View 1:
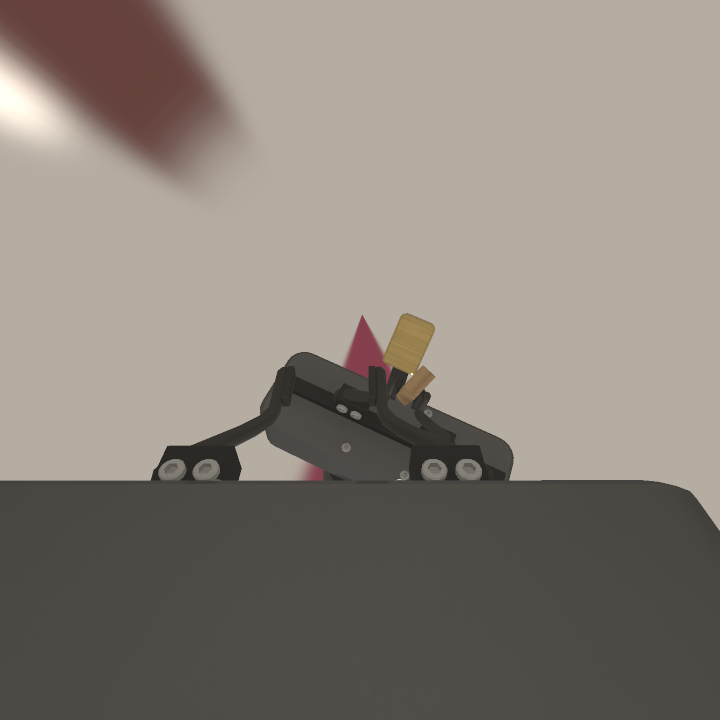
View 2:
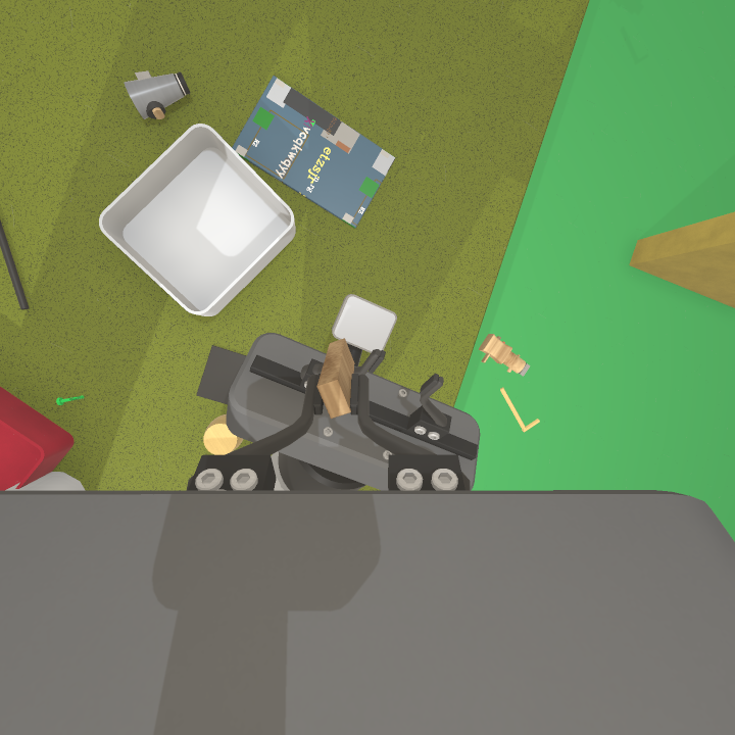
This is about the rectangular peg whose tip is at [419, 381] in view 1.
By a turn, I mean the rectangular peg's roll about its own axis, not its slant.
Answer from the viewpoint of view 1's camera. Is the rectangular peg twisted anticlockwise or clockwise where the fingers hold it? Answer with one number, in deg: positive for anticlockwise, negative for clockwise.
-19
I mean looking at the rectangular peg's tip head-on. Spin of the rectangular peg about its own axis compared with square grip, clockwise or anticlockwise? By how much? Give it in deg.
Clockwise, 19 degrees
